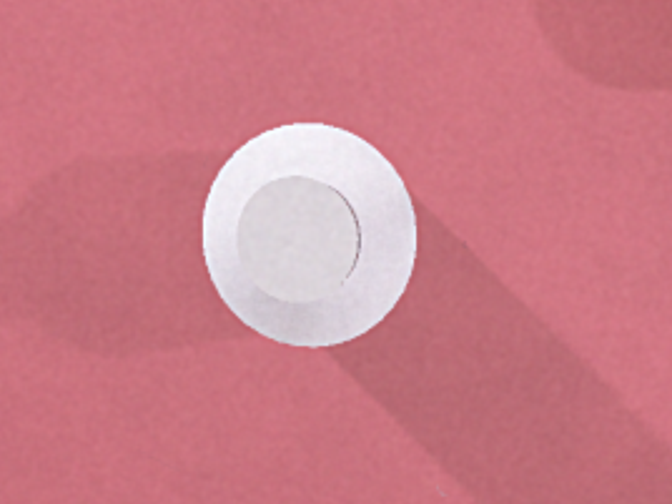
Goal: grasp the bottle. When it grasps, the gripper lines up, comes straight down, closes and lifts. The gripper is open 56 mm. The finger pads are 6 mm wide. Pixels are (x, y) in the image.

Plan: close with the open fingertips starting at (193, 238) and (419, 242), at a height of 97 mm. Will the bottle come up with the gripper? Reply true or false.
true
